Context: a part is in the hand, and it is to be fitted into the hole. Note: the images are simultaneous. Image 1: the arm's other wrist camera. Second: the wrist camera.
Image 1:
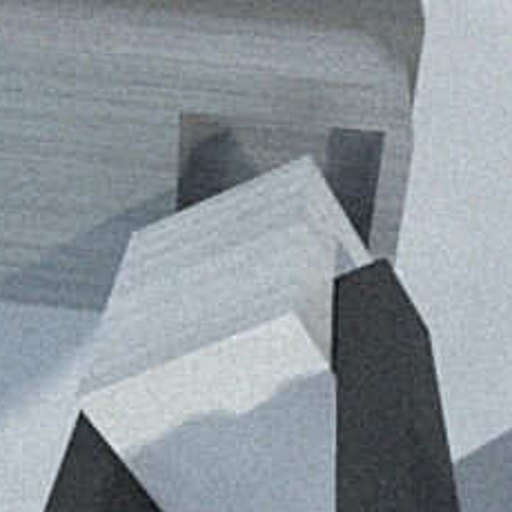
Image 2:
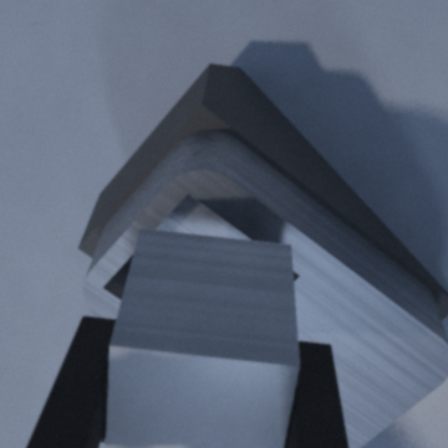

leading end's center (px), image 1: (268, 270)
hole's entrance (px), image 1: (274, 209)
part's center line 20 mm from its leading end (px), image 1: (257, 346)
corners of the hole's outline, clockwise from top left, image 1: (179, 111), (385, 132), (361, 299), (173, 279)
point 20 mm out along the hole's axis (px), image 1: (265, 274)
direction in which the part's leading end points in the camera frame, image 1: [0.07, -0.48, 0.87]
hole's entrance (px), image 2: (200, 282)
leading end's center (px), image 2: (208, 297)
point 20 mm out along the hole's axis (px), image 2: (193, 331)
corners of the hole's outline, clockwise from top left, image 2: (188, 193), (300, 276), (211, 360), (102, 287)
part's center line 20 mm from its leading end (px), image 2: (203, 353)
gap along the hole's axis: 12 mm
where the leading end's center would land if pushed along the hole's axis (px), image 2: (211, 269)
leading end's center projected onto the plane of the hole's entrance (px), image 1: (273, 231)

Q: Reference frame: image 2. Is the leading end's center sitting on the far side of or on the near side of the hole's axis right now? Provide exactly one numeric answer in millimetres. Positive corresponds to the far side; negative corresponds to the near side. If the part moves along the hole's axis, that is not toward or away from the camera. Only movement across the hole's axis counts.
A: -4

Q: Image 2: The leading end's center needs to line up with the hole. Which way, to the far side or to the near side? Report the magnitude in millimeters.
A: 4 mm to the far side

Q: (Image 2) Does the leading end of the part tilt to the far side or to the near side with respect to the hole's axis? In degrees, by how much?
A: 0.1 deg to the near side

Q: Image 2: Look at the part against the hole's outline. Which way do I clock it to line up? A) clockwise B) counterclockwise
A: A

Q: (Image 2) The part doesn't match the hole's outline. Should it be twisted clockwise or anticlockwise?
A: clockwise

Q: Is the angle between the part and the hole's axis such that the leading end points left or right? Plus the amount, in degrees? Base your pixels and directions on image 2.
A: 0.5 deg left

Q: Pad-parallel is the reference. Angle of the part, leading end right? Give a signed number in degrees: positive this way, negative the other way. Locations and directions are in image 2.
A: -0.9
